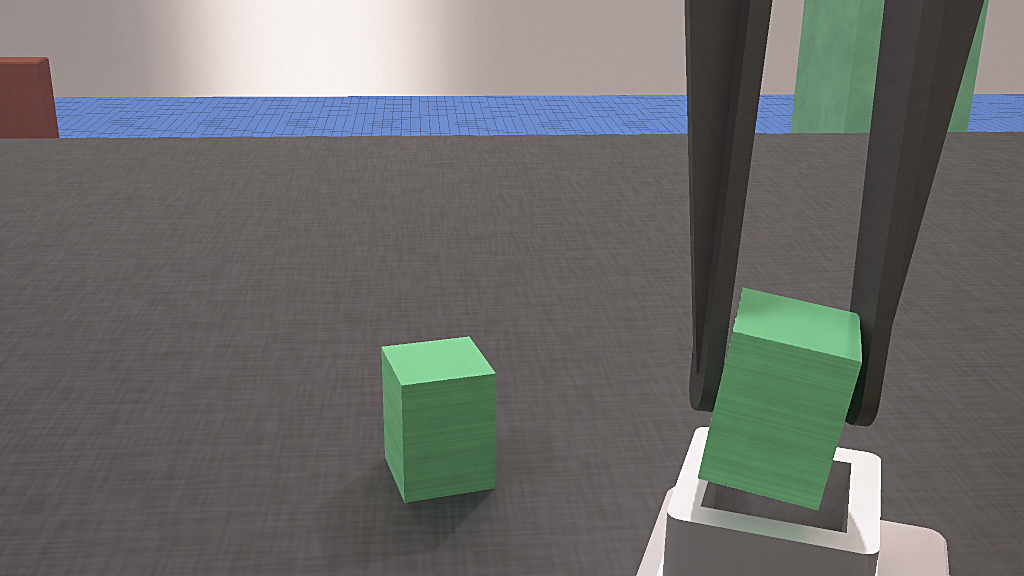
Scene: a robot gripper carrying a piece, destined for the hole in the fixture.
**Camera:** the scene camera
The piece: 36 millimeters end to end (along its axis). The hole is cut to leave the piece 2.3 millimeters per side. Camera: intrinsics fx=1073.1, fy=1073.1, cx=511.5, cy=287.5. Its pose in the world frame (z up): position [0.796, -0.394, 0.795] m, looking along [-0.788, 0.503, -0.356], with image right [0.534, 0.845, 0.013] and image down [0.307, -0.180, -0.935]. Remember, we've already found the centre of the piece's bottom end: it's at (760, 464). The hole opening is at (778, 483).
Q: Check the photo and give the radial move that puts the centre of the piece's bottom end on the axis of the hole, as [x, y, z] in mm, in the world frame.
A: [3.3, 2.8, 0.0]
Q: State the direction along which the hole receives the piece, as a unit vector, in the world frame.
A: [0.00, 0.00, -1.00]
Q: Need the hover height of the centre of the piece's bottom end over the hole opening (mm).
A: 4.1 mm
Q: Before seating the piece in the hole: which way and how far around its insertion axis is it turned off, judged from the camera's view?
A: counterclockwise 3°
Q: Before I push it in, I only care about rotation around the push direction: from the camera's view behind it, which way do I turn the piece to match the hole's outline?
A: Clockwise
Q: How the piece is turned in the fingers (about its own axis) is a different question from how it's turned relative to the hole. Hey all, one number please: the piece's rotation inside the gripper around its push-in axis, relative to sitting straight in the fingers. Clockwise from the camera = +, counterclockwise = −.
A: 17°
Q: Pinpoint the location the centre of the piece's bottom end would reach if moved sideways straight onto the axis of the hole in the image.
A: (780, 467)
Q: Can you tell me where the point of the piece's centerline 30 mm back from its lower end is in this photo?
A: (792, 345)
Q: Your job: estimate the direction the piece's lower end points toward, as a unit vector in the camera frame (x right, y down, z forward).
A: [-0.14, 0.91, 0.39]
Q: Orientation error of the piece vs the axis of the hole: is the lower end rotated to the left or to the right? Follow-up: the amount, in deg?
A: left, 7 degrees
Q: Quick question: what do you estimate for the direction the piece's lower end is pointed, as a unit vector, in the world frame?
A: [-0.10, -0.08, -0.99]
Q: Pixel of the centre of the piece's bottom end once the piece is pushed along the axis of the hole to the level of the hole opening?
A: (759, 480)
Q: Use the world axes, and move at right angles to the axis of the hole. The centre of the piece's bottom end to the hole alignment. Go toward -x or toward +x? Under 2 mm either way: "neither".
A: +x
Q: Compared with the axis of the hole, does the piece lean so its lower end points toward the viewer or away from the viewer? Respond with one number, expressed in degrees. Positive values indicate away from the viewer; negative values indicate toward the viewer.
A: 0
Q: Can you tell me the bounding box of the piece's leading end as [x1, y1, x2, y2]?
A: [697, 423, 819, 510]
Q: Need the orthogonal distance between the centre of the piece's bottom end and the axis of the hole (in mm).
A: 4.4 mm
